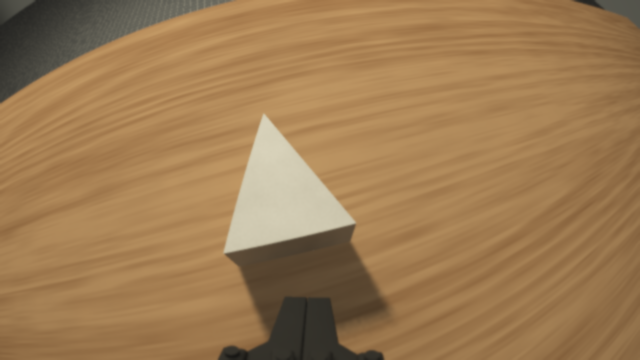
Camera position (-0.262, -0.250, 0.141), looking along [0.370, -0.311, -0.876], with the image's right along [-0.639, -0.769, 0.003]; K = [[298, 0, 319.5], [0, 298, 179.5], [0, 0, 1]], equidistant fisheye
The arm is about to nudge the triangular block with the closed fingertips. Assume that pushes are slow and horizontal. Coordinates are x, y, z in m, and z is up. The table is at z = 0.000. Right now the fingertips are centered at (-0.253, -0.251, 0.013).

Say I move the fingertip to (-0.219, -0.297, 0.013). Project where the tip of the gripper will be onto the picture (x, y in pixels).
(336, 193)

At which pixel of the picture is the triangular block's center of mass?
(282, 201)

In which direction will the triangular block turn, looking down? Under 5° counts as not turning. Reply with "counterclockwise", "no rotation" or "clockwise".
counterclockwise

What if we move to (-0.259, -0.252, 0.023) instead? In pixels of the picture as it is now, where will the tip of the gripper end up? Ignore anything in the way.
(317, 321)

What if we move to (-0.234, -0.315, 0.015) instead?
(385, 190)
